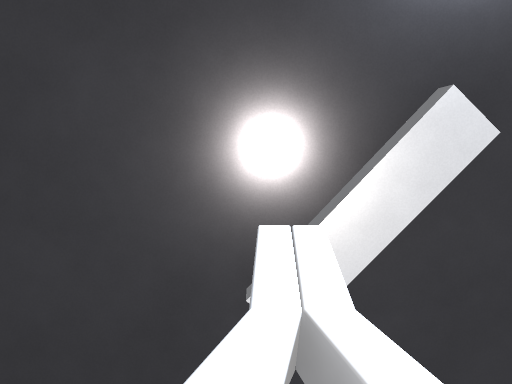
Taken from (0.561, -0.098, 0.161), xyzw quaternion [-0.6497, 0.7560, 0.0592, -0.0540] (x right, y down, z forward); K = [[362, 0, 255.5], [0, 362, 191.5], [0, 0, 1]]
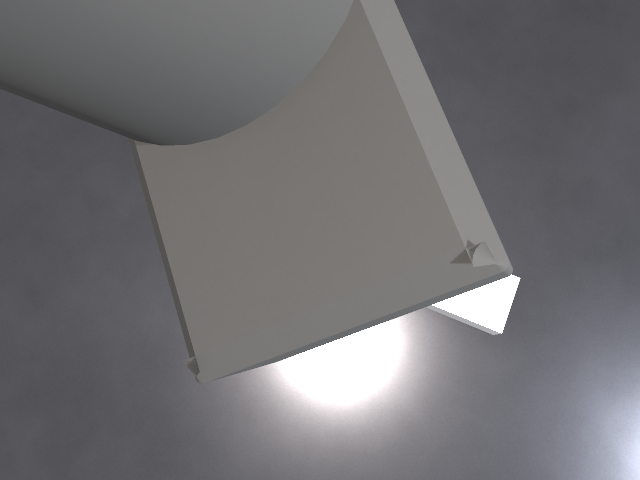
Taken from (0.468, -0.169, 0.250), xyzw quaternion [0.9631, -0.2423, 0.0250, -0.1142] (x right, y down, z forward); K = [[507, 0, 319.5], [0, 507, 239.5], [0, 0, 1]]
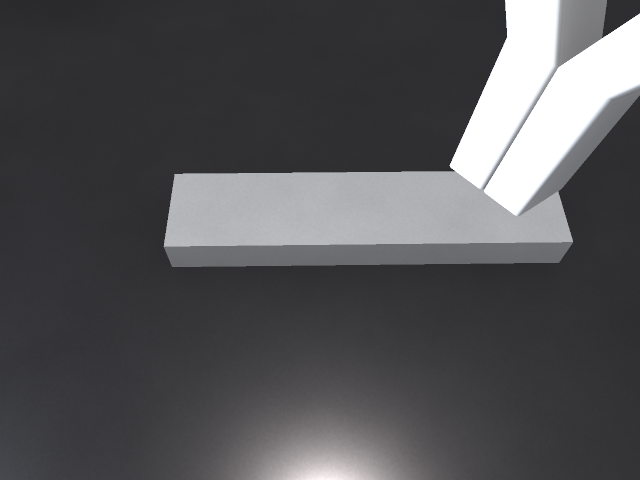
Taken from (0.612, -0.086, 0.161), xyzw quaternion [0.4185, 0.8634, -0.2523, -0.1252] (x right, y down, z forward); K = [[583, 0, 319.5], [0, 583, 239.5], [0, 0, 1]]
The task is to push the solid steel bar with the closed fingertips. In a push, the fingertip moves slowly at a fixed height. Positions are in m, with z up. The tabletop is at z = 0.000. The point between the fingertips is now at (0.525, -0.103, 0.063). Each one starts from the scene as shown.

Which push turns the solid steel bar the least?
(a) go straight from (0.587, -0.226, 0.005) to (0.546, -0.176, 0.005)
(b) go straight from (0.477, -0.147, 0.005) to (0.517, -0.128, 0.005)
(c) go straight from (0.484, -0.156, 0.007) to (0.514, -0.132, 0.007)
(a)
